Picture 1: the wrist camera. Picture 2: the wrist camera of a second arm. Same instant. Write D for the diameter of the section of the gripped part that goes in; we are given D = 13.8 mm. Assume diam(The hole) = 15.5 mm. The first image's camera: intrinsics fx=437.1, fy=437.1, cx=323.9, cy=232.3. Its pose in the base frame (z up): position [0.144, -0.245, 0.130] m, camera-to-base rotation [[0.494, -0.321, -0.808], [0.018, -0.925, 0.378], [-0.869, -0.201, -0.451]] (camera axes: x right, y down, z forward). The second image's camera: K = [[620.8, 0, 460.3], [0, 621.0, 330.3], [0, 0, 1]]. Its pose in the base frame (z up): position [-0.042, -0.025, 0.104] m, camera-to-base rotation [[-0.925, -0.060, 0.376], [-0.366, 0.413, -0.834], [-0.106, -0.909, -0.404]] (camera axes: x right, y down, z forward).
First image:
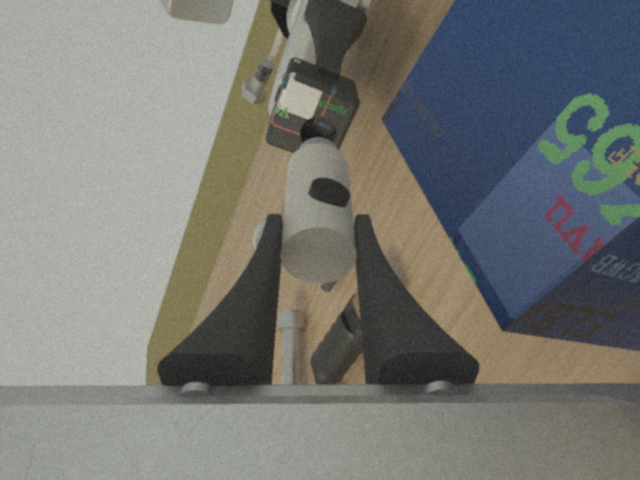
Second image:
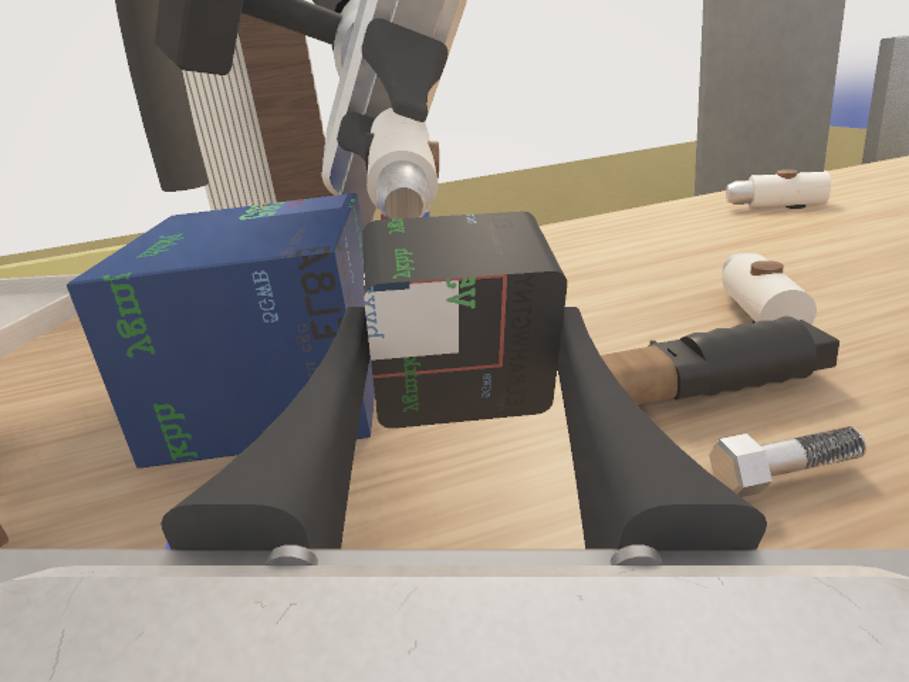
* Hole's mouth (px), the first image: (318, 133)
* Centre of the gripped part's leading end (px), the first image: (318, 150)
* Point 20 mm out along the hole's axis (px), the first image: (318, 155)
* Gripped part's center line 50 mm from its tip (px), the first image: (318, 247)
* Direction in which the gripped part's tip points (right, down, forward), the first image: [-0.01, -0.63, 0.78]
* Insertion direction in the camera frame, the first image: [-0.01, -0.60, 0.80]
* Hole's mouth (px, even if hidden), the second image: (464, 298)
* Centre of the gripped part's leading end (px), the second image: (403, 205)
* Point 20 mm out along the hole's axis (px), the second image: (452, 251)
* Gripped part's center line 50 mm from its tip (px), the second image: (399, 139)
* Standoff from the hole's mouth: 37.7 mm
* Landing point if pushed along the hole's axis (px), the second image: (415, 285)
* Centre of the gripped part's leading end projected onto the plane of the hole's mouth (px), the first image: (318, 109)

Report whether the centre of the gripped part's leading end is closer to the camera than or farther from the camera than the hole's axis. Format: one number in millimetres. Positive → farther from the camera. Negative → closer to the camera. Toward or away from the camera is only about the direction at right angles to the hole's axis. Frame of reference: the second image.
-5.4

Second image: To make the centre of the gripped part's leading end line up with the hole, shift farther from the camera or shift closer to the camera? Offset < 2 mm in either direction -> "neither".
Farther

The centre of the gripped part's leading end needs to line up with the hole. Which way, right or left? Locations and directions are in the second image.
Right

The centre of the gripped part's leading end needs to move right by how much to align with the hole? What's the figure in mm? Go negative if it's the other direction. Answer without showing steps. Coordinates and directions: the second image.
9.3

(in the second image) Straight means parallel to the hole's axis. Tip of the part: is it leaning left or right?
Left.

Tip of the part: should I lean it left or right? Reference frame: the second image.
Right.

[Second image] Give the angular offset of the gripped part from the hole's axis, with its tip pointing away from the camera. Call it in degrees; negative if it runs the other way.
-1

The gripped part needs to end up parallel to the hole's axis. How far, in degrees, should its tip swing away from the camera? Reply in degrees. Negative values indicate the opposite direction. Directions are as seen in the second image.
1

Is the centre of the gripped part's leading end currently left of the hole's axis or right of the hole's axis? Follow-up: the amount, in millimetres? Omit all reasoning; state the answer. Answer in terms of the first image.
0.0 mm

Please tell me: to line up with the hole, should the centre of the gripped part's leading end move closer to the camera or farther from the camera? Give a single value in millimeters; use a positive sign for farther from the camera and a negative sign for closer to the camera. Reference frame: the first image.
10.8

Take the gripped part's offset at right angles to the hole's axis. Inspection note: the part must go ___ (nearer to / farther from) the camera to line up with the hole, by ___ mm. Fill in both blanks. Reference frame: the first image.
Farther from, 10.8 mm
